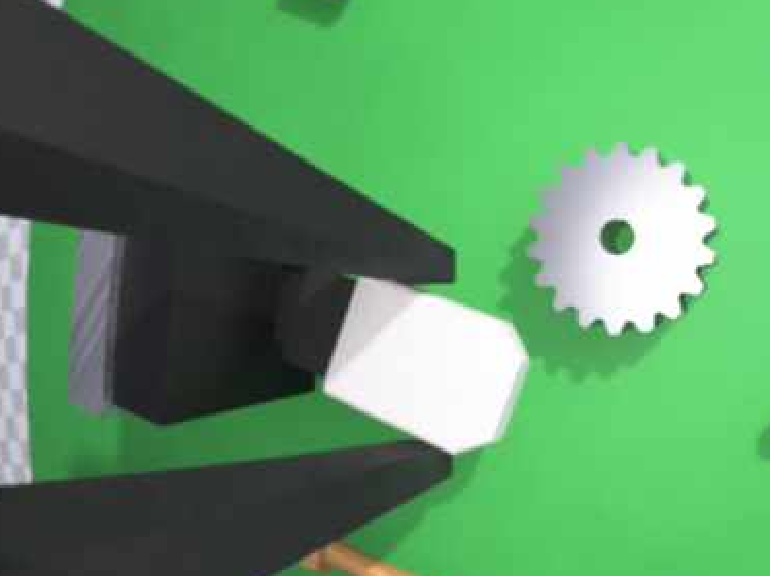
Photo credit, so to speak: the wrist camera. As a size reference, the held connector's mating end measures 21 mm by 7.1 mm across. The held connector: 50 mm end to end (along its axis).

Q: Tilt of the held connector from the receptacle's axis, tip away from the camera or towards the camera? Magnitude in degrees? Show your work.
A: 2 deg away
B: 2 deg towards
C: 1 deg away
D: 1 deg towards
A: If it were straight, the held connector would be seen about 54° from end-on
It's seen about 56° from end-on
Its tail end leans 56 - 54 = 2° away from the camera, so its tip points towards the camera
=> B

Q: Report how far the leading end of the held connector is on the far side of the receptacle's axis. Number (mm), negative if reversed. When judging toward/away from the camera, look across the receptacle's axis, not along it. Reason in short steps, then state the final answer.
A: Tip at [303, 311], receptacle at [288, 307]
Gap along the axis ≈ 4.2 mm
Pushed straight in, it lands at [288, 307]
Its miss has a component of 0.2 px towards the camera
Scale that way ≈ 2.77 px/mm
Offset = 0.2 / 2.77 = 0.1 mm
=> -0.1

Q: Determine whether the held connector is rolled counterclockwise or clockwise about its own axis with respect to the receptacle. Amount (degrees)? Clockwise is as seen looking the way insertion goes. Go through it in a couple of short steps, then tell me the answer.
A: Across its tip, its midline runs from [289, 357] to [319, 264]
Matched to the receptacle, that would run from [292, 357] to [316, 264]
So it's rolled about 6° clockwise
=> 6 deg clockwise

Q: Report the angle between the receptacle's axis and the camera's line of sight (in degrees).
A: 53

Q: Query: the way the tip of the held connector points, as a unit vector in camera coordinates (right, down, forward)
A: [-0.90, -0.34, 0.28]

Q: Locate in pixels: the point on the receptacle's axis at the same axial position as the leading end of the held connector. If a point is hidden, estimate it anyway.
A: [303, 311]

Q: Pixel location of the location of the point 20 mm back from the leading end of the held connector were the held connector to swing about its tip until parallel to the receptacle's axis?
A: [381, 330]
